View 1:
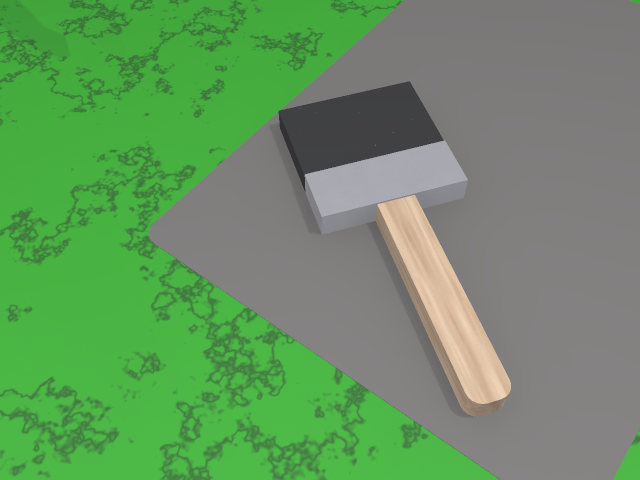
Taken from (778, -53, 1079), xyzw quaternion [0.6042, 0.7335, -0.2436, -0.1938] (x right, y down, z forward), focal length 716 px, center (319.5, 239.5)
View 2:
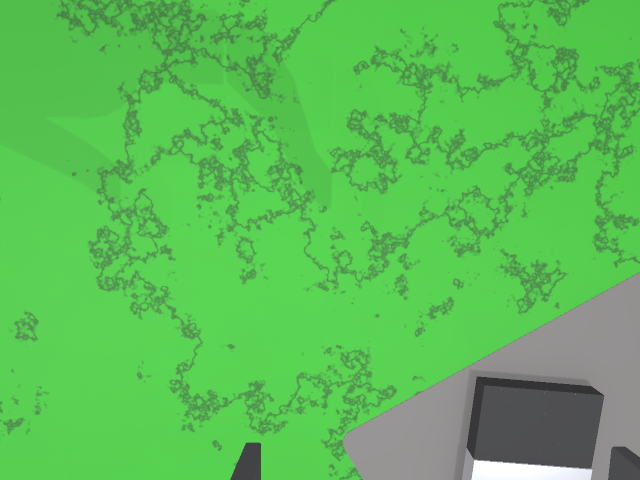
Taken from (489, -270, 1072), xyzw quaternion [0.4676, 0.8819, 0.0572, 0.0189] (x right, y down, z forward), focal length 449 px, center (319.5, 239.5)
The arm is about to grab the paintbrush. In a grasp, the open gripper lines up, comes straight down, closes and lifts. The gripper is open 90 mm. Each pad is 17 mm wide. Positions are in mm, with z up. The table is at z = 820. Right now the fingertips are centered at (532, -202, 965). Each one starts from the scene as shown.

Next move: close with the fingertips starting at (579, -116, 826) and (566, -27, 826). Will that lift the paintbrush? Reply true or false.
true

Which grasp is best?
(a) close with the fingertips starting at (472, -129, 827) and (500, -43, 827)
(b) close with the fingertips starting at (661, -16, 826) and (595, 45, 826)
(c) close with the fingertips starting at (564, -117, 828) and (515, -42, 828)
(c)
